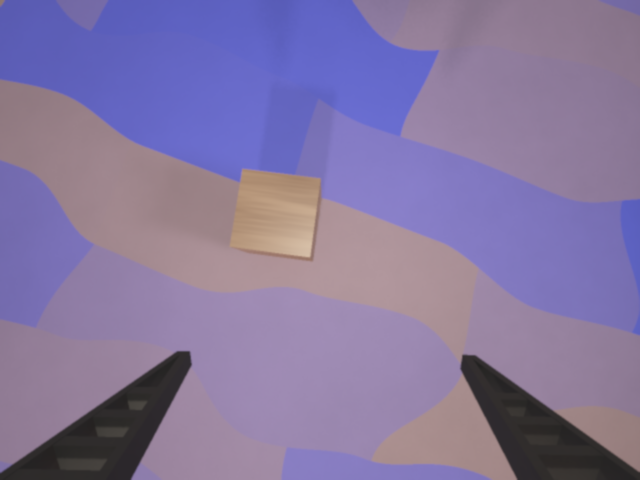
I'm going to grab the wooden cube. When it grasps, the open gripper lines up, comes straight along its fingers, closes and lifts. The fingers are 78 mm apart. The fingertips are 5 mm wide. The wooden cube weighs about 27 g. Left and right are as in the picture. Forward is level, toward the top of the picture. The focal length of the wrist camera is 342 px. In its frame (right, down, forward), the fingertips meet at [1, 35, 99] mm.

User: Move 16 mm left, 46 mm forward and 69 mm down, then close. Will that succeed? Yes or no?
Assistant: Yes

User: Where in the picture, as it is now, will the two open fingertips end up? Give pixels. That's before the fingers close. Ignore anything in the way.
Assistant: [215, 233] and [370, 234]
